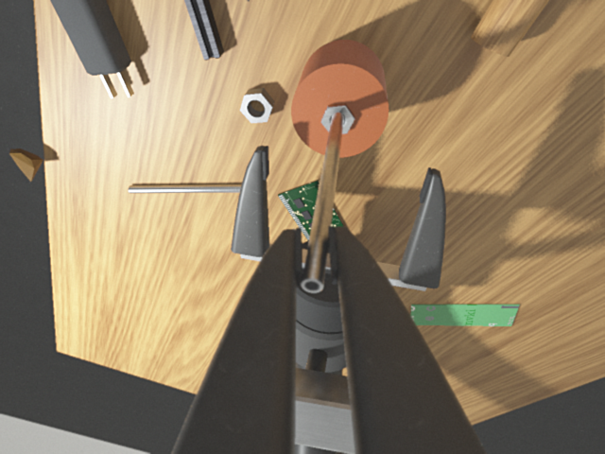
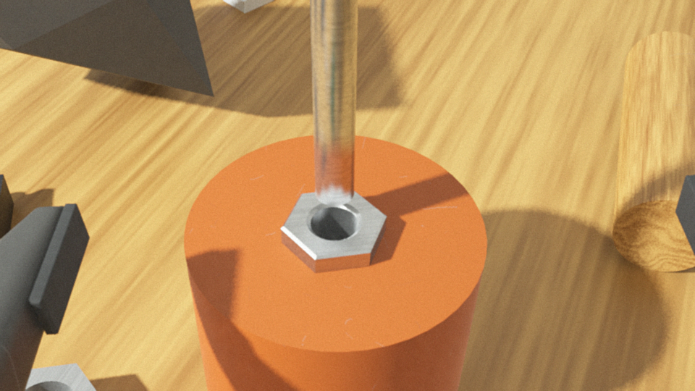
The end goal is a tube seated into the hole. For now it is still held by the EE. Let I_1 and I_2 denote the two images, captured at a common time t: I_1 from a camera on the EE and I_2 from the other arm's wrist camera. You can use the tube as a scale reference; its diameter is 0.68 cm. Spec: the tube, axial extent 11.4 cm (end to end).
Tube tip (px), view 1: (337, 118)
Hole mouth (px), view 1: (337, 121)
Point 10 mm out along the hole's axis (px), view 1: (336, 129)
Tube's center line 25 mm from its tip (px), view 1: (334, 141)
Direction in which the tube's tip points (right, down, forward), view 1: [0.14, -0.67, 0.73]
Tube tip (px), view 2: (334, 192)
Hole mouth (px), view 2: (334, 220)
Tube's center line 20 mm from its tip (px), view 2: (334, 98)
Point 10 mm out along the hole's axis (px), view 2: (335, 177)
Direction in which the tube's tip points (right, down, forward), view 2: [-0.01, 0.73, 0.68]
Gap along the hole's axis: 3.6 mm
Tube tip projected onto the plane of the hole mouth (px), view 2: (334, 207)
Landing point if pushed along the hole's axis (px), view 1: (338, 115)

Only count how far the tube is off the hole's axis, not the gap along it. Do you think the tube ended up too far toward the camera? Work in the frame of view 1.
Yes

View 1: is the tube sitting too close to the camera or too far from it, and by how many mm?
too close to the camera, 3.4 mm

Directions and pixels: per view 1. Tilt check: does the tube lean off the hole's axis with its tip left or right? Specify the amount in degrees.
1.0° right

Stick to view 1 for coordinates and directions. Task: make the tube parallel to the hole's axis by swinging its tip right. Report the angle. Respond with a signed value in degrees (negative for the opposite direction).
-1.0
